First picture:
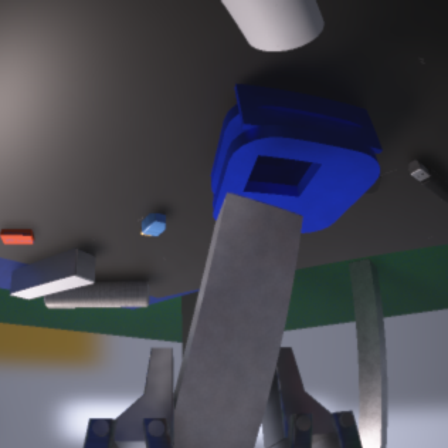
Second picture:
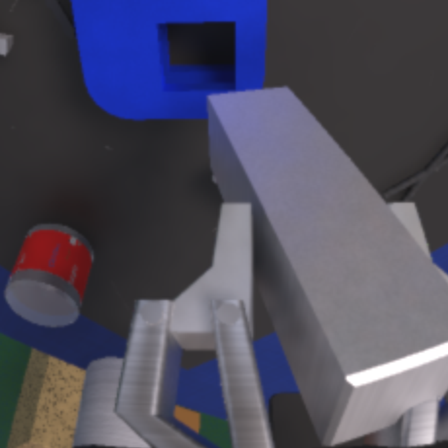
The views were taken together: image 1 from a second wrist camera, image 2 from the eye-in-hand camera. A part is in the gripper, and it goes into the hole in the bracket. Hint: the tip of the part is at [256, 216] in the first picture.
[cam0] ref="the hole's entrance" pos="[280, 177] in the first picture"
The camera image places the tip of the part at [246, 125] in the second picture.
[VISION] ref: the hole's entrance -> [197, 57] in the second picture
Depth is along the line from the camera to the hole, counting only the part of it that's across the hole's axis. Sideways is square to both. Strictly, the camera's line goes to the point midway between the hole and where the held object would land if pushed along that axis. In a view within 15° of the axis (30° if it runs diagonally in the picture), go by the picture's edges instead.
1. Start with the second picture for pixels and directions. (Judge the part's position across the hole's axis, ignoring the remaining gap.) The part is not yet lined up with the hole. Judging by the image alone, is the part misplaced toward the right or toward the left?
Toward the right
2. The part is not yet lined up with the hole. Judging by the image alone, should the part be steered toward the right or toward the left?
Toward the left
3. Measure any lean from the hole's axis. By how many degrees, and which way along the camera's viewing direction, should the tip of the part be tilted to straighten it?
5° toward the camera
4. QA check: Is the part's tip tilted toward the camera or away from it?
The tip is tilted 5° away from the camera.
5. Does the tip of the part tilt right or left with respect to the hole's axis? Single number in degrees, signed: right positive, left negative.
-14
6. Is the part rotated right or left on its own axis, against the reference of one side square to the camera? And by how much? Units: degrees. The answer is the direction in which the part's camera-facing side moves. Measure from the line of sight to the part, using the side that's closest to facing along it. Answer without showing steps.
Right, 27°
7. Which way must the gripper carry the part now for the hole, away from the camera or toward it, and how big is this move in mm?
Toward the camera, 12 mm.
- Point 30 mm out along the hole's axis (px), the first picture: [290, 238]
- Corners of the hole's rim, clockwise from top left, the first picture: [258, 155], [322, 164], [299, 197], [242, 191]
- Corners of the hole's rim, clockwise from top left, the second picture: [156, 23], [236, 21], [235, 90], [162, 91]
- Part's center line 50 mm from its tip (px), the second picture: [300, 216]
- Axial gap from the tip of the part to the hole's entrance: 28 mm
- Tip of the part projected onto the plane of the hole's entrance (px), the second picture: [245, 86]
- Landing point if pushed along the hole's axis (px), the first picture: [248, 156]
